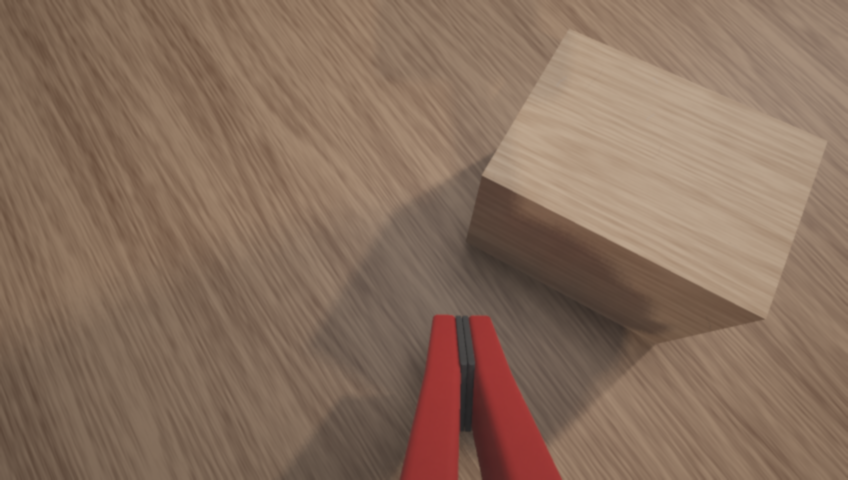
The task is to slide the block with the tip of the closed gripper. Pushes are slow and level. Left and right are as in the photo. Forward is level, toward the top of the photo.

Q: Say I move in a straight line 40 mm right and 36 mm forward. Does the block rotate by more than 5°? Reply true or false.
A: false
